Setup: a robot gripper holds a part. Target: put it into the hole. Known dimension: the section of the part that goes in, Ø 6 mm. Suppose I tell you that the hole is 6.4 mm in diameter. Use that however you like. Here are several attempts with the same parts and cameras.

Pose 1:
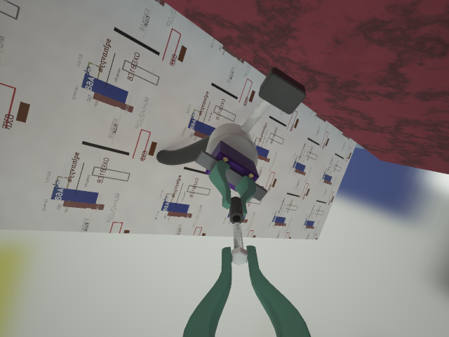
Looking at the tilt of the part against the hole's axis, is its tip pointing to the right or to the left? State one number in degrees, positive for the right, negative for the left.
0
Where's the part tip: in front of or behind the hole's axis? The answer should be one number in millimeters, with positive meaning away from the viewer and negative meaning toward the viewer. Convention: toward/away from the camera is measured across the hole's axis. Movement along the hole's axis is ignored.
-0.1
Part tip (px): (237, 225)
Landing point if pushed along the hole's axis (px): (236, 218)

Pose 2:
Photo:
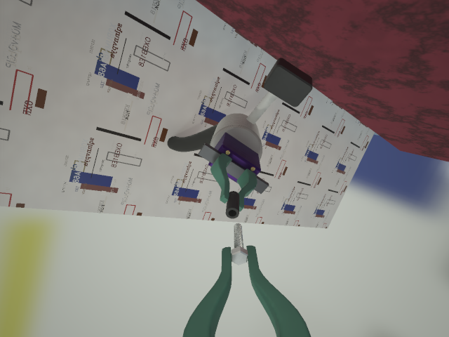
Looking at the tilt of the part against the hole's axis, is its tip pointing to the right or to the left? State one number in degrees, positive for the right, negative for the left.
-3
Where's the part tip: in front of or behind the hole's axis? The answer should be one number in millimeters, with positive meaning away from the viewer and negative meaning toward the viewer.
-0.6
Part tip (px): (237, 226)
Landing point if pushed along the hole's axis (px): (238, 213)

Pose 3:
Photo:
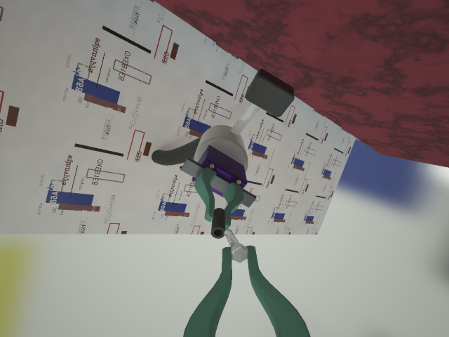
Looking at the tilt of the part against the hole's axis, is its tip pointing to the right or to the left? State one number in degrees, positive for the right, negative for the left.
-12
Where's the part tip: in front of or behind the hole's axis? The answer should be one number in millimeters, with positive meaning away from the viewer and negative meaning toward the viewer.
-1.2
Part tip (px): (228, 232)
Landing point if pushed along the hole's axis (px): (228, 231)

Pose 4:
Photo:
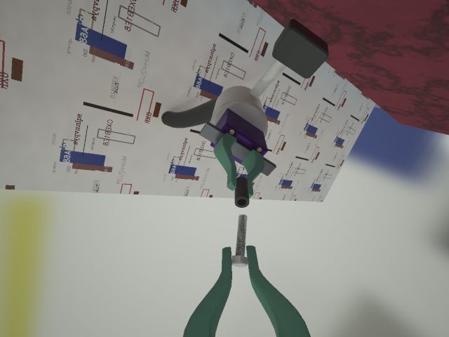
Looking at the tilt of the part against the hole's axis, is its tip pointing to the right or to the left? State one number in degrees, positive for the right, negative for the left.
6
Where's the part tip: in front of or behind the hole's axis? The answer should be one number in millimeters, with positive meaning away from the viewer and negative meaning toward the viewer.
3.1
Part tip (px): (243, 216)
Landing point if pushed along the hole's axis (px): (242, 205)

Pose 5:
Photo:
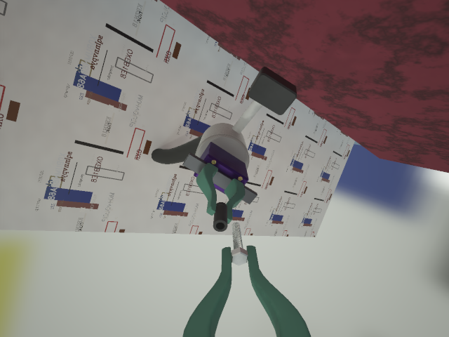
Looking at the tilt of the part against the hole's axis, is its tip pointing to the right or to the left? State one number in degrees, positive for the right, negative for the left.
-2
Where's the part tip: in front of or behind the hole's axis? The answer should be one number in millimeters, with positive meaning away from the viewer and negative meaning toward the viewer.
-2.3
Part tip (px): (235, 225)
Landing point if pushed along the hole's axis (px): (235, 223)

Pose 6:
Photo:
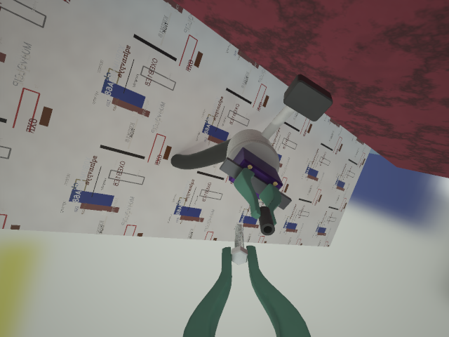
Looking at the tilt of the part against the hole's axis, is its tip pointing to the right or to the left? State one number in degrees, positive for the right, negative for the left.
1
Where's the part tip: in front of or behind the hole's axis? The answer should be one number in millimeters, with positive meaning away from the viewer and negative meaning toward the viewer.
-6.8
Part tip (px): (239, 227)
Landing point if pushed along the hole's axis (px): (239, 225)

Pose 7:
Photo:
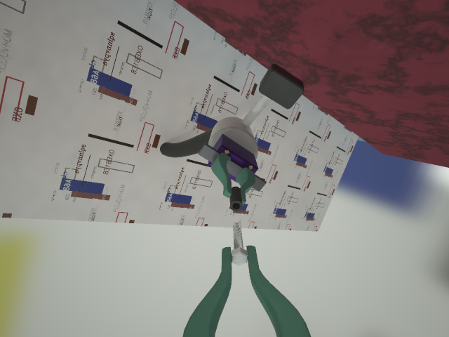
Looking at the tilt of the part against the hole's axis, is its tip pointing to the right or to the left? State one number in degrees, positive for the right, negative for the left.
-1
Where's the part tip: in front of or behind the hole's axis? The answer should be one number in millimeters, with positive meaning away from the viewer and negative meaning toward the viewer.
-1.1
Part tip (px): (236, 225)
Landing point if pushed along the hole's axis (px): (235, 205)

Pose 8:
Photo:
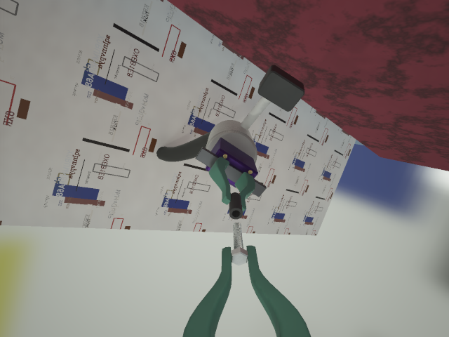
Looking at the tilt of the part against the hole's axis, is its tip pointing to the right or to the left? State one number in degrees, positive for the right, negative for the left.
0
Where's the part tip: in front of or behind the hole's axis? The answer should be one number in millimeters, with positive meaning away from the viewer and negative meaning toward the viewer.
0.0
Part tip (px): (236, 225)
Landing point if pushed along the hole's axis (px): (236, 213)
